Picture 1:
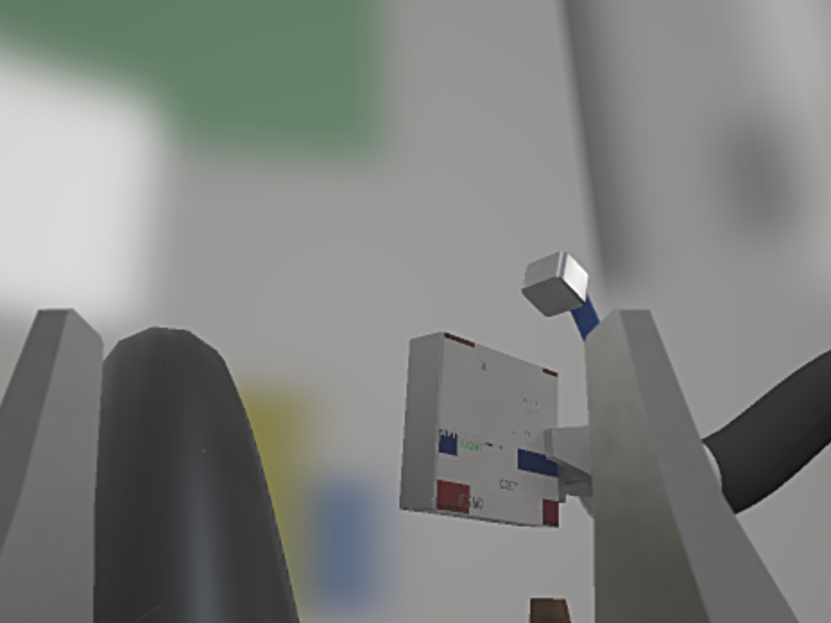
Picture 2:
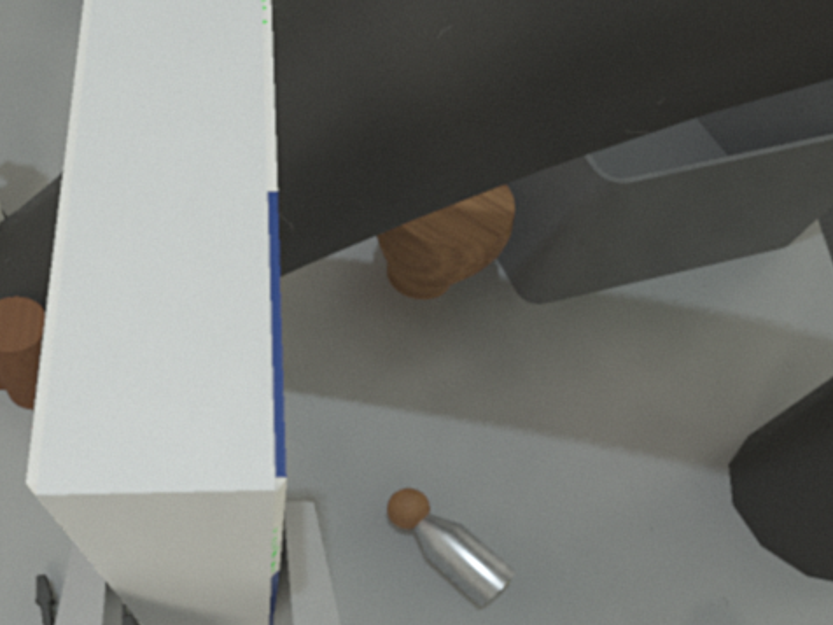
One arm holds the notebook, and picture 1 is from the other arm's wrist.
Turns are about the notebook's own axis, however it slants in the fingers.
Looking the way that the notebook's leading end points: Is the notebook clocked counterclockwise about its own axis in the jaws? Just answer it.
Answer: yes
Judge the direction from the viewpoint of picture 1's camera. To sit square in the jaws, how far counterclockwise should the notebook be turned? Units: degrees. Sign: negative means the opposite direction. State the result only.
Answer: 5
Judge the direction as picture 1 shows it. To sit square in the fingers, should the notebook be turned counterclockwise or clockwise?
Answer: counterclockwise
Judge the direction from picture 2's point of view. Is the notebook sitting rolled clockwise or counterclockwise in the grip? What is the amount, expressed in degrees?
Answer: counterclockwise, 5 degrees
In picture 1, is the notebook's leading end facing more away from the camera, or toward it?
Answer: toward
